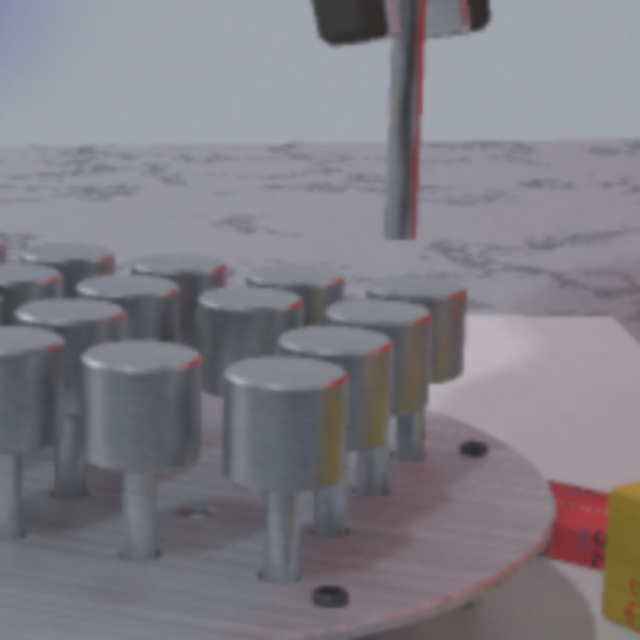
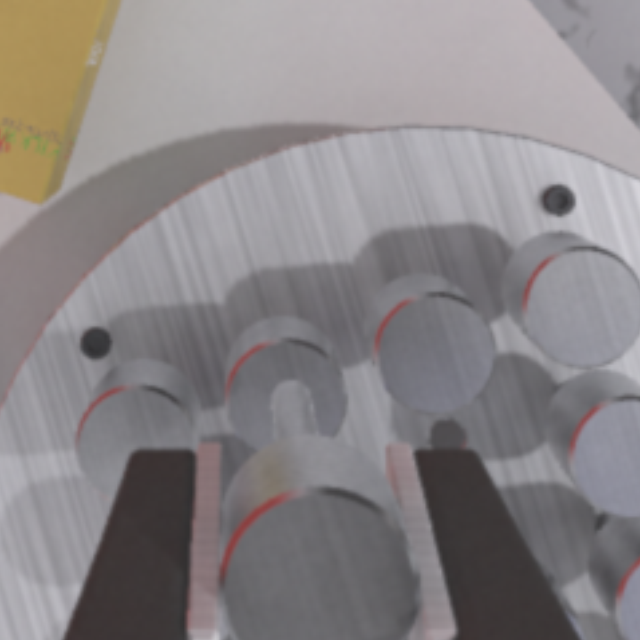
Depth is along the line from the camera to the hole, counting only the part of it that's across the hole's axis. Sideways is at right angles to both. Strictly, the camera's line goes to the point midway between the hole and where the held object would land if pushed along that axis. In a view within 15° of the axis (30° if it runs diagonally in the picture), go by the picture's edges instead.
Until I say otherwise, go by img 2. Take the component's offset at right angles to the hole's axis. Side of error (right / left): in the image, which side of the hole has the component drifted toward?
Left
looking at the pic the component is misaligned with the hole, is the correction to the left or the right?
to the right
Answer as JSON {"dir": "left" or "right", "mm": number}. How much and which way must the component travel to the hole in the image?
{"dir": "right", "mm": 17}
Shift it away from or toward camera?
Away
